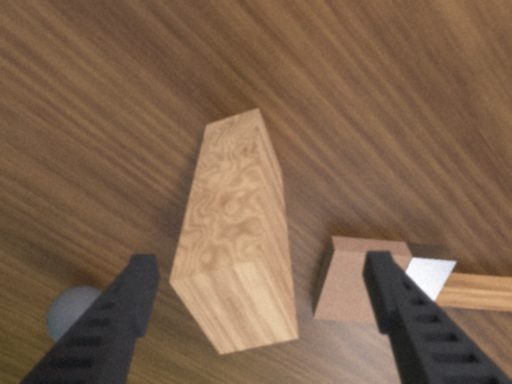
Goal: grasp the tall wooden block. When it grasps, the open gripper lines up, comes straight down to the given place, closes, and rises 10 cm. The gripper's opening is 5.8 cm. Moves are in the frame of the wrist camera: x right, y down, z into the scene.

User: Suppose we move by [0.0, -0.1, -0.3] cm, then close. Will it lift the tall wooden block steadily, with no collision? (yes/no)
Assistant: yes

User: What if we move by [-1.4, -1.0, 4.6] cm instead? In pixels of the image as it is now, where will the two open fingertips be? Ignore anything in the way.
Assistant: [151, 218] and [296, 216]
